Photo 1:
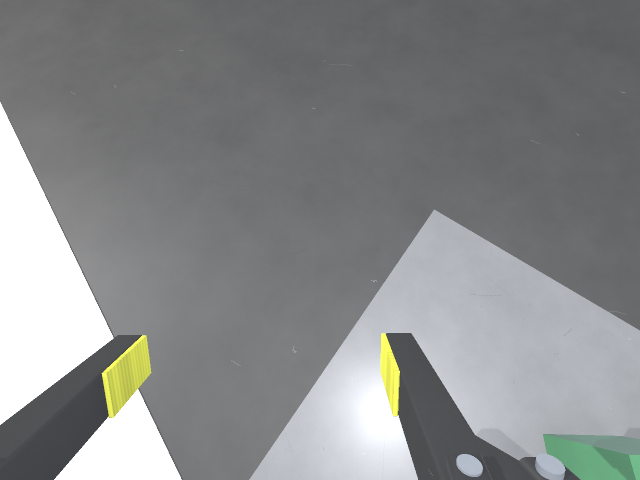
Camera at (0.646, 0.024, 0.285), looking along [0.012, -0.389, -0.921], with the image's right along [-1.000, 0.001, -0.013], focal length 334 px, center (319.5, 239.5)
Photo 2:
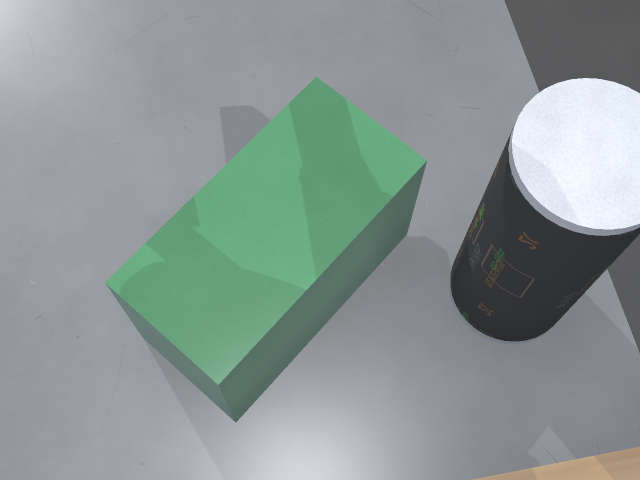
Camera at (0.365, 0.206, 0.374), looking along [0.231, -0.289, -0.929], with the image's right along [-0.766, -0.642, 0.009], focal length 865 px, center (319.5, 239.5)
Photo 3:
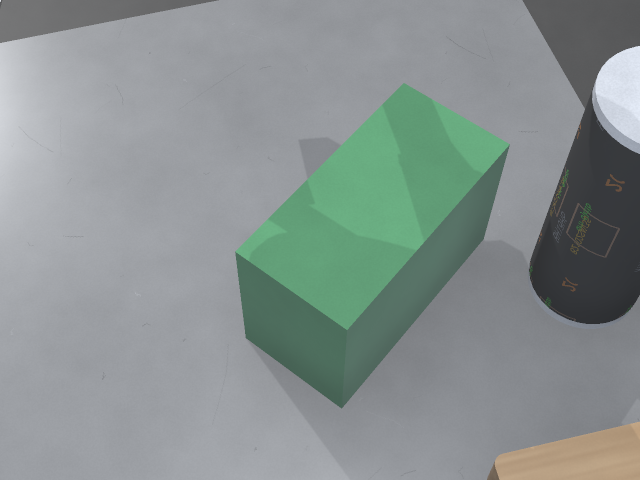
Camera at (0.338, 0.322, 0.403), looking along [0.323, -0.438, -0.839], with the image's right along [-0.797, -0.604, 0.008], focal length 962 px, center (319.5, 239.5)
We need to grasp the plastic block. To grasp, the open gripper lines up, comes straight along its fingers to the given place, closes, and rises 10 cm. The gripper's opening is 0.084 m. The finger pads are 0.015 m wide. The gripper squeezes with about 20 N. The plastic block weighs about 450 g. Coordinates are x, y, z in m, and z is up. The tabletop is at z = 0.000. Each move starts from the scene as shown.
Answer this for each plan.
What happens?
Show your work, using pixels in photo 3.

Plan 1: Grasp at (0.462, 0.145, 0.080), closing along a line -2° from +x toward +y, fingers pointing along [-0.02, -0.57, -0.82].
Open fingertips: (255, 174) and (417, 284)
Their height above the table: 0.080 m
Way in: clear.
The fingers overlap it by 0.001 m from their tips.
They meet a corner or a slope.
That's too steep for friction to hold.
Answer: It slips out as the fingers close.

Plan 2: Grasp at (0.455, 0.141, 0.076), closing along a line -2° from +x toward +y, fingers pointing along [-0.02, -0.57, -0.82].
Open fingertips: (274, 181) and (436, 291)
Their height above the table: 0.076 m
Way in: clear.
The fingers overlap it by 0.006 m from their tips.
Width at the pads: 0.056 m
Once gripped, the pads press on it head-on.
Weight: about 450 g
Center of mass: (372, 244)
The pads can hold that.
Answer: It's held firmly, and lifts cleanly.

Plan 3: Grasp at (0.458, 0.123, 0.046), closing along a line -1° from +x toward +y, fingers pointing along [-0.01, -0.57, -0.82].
Open fingertips: (294, 193) and (448, 291)
Their height above the table: 0.046 m
Way in: clear.
The fingers overlap it by 0.041 m from their tips.
Width at the pads: 0.056 m
Once gripped, the pads press on it head-on.
Weight: about 450 g
Center of mass: (372, 244)
The pads can hold that.
Answer: It's held firmly, and lifts cleanly.
